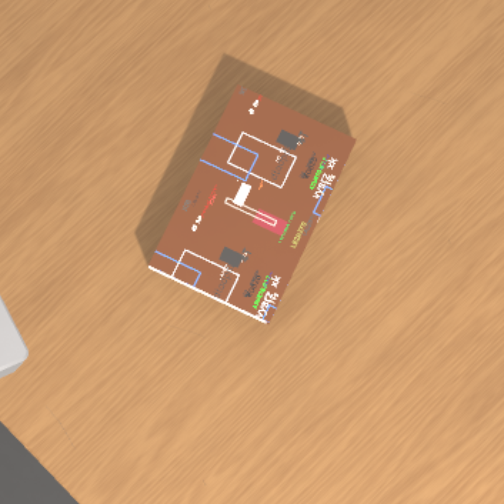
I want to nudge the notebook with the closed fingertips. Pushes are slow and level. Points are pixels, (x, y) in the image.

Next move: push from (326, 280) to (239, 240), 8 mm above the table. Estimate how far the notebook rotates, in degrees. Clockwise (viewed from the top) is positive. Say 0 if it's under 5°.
25
